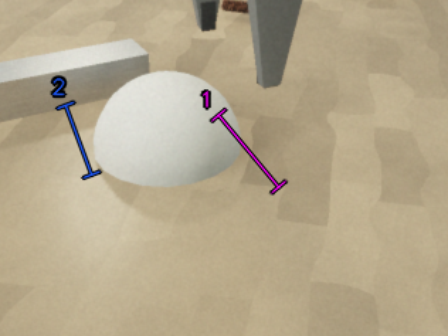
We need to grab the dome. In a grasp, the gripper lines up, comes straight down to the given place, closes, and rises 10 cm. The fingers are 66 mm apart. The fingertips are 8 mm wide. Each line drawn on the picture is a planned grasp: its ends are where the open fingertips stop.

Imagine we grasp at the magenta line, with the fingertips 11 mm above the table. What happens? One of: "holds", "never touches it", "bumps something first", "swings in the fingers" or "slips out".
bumps something first
